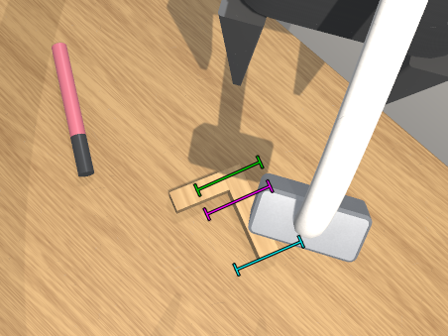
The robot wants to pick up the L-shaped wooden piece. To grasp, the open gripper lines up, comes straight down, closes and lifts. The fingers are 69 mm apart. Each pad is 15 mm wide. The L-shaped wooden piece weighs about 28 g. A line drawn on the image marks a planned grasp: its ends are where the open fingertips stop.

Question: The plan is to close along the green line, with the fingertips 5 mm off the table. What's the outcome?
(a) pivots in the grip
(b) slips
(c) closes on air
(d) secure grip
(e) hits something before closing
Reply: e
